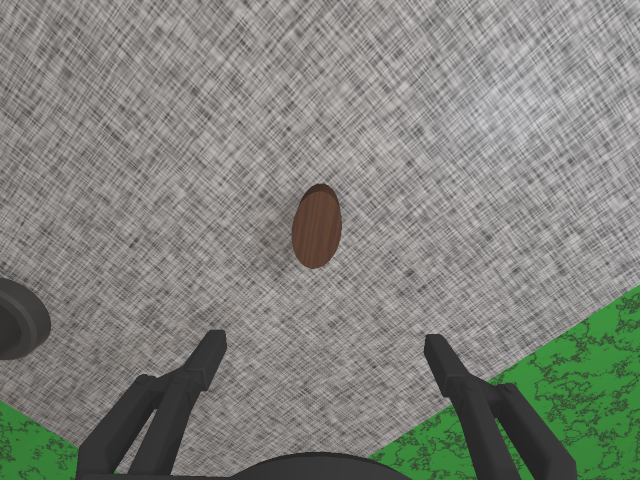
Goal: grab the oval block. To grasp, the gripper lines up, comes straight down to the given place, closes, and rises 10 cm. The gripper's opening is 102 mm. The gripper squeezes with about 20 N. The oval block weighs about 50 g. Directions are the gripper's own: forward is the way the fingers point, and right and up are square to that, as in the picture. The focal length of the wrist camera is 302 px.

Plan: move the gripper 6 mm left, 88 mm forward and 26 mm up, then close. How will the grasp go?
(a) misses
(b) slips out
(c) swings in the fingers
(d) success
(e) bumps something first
a
